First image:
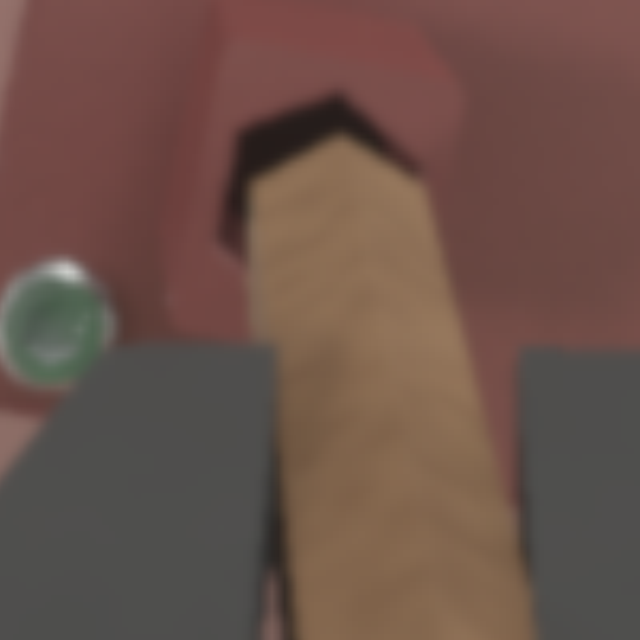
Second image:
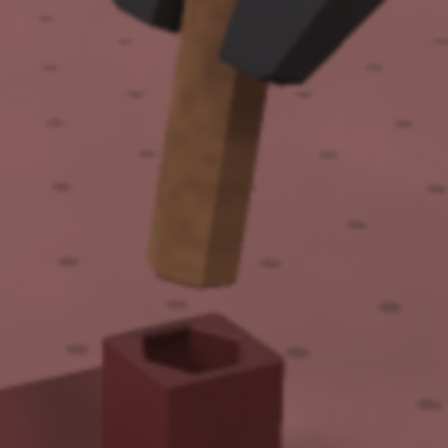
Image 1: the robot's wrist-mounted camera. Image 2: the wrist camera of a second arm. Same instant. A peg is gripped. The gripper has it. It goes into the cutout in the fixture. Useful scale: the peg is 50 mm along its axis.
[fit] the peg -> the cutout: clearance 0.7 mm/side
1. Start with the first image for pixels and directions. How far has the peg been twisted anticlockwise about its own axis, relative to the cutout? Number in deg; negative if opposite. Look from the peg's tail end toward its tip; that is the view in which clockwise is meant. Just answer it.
10
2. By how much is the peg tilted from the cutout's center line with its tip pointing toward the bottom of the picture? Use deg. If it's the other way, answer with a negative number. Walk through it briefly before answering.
Tip at (335, 231)
30 mm back along its center line: (388, 544)
If it were straight, that would be at (401, 410)
The difference has a component of 136.0 px toward the bottom of the picture
At about 28.58 px/mm, that's 136.0 / 28.58 = 4.8 mm
Its tail end leans asin(4.8 / 30) = 9° that way, so its tip points toward the top of the picture
So: -9
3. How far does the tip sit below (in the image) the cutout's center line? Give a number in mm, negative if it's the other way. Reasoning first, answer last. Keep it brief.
Tip at (335, 231), cutout at (318, 204)
Gap along the axis ≈ 8.4 mm
Pushed straight in, it lands at (321, 194)
Its miss has a component of 9.7 px toward the top of the picture
Scale that way ≈ 20.61 px/mm
Offset = 9.7 / 20.61 = 0.5 mm
So: -0.5
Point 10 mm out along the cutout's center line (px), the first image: (334, 249)
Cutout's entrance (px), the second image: (192, 348)
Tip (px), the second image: (190, 274)
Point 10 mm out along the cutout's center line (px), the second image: (194, 259)
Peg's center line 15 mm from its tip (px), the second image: (212, 134)
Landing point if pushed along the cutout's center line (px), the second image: (188, 349)
